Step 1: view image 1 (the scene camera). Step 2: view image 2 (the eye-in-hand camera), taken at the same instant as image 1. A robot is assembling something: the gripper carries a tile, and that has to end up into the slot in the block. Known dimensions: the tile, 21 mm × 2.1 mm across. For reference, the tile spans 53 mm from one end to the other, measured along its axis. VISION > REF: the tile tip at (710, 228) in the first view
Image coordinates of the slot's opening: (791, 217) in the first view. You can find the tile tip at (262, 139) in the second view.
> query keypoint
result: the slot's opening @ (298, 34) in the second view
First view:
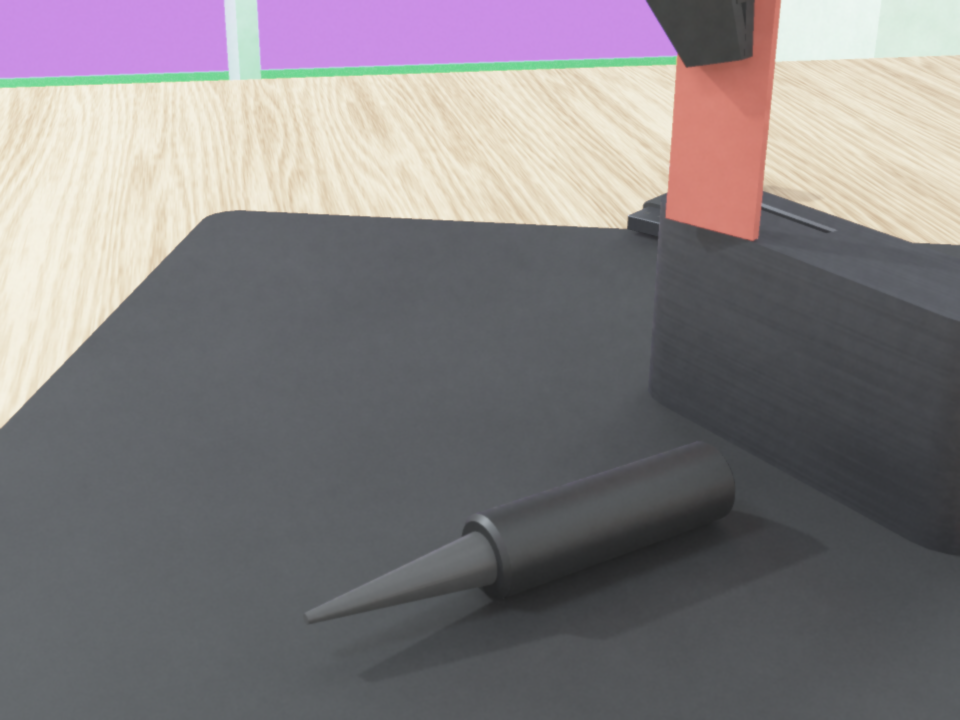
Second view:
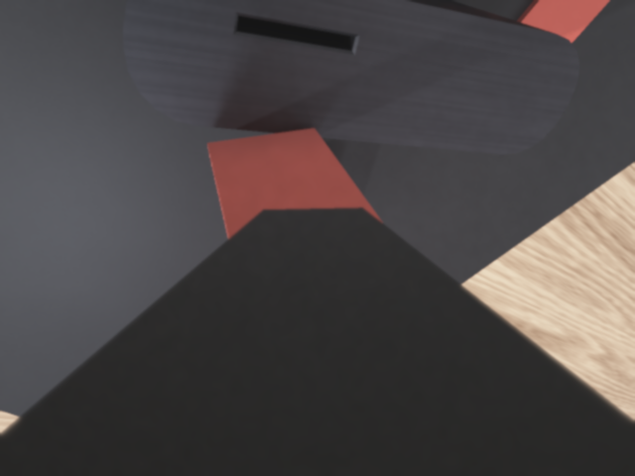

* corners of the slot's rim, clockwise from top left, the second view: (238, 15), (356, 37), (353, 51), (236, 32)
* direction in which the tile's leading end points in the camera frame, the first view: [-0.01, 0.91, 0.41]
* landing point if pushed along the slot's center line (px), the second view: (262, 139)
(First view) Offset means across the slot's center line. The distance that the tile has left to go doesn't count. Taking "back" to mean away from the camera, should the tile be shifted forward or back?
back
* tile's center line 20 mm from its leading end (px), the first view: (718, 133)
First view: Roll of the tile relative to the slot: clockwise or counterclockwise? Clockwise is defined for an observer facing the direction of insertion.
counterclockwise
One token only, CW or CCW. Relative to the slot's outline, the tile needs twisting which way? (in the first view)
CW
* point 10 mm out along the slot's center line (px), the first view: (796, 171)
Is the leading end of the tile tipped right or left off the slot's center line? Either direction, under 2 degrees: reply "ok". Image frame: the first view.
ok
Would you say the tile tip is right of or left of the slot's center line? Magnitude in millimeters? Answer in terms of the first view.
16.2 mm left
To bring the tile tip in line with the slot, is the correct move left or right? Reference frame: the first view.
right
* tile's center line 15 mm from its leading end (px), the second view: (278, 175)
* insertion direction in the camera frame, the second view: [-0.28, -0.57, 0.77]
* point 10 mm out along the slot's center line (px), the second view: (314, 48)
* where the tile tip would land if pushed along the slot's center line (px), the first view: (710, 229)
